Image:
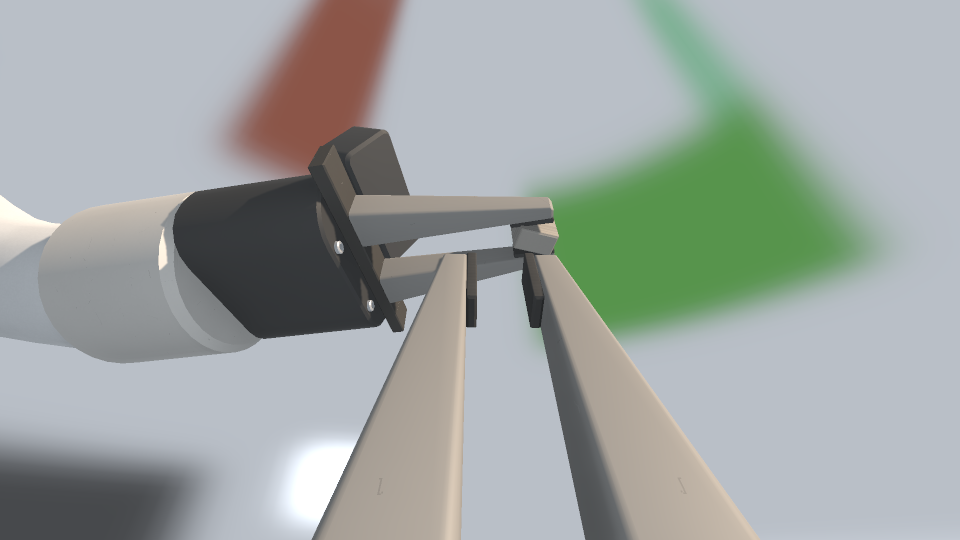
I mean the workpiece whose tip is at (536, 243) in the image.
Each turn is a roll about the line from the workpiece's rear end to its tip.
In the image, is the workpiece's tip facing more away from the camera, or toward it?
toward
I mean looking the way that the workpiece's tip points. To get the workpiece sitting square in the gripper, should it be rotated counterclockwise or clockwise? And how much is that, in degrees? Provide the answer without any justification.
clockwise, 24 degrees
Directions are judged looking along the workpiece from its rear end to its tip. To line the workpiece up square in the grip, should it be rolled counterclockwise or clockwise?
clockwise
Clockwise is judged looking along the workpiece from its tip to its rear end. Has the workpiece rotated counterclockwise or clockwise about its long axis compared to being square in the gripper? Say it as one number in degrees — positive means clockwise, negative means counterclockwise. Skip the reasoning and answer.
24
